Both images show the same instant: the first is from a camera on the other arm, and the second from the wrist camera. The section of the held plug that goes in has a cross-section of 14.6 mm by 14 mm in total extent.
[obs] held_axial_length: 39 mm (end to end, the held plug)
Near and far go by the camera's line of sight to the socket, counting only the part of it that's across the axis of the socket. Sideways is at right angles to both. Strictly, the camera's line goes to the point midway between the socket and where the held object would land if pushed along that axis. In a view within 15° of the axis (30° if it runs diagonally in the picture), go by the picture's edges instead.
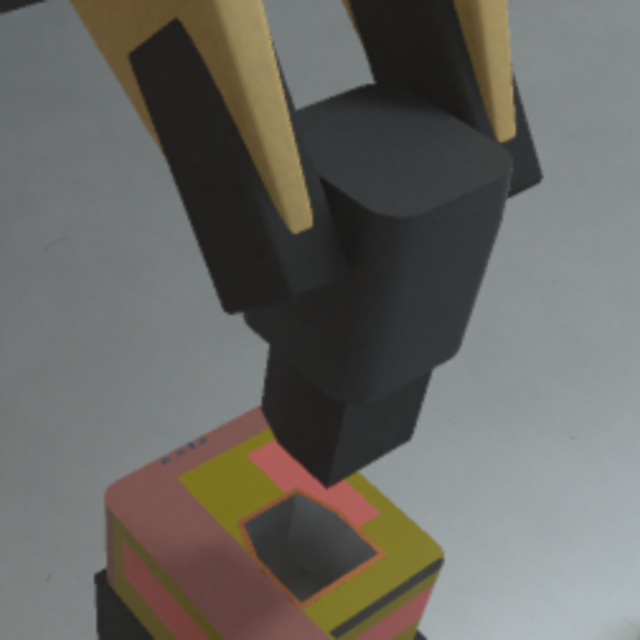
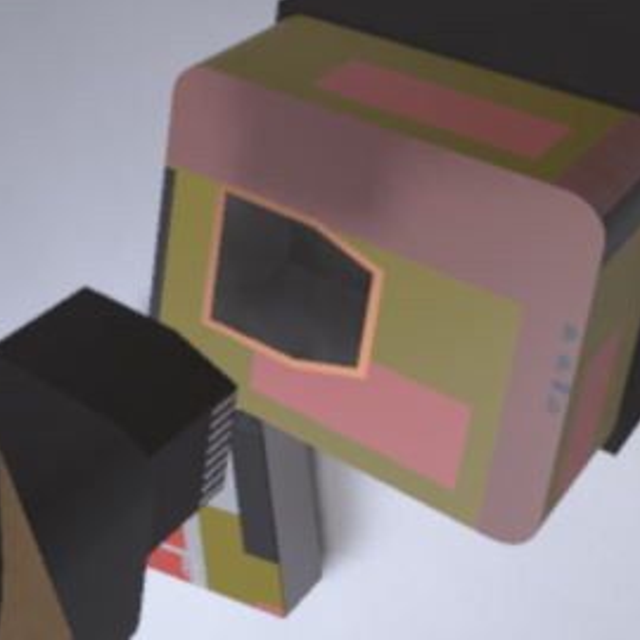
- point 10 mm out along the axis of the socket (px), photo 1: (314, 496)
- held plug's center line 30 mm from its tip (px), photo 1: (372, 223)
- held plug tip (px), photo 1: (328, 428)
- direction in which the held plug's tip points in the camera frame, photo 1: [-0.04, 0.65, 0.76]
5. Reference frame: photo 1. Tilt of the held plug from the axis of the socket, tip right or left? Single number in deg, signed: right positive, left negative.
0
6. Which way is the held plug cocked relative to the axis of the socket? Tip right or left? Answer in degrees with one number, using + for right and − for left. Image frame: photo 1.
0
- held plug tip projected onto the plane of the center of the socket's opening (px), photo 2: (289, 287)
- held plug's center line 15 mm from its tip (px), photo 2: (43, 477)
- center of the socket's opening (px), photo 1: (304, 542)
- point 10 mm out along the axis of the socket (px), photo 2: (234, 329)
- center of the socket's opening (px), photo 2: (289, 287)
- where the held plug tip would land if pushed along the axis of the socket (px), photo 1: (304, 542)
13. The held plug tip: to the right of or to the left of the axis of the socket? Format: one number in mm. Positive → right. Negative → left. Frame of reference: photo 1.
0.0
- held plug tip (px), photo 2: (153, 392)
